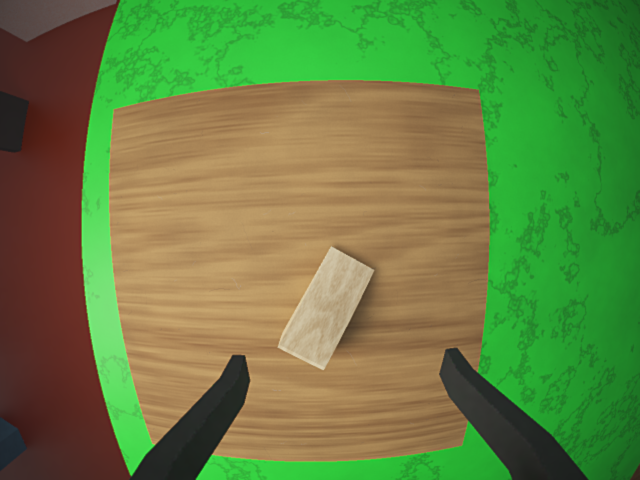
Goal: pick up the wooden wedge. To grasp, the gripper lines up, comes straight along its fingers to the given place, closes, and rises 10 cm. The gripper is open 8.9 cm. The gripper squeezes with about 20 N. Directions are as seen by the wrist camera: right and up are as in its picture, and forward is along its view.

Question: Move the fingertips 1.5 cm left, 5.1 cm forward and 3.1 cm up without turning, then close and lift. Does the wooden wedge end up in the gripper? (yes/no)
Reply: no

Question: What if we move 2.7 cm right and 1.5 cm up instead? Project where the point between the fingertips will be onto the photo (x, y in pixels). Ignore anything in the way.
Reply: [408, 336]

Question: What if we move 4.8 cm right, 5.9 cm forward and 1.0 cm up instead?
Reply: [414, 314]
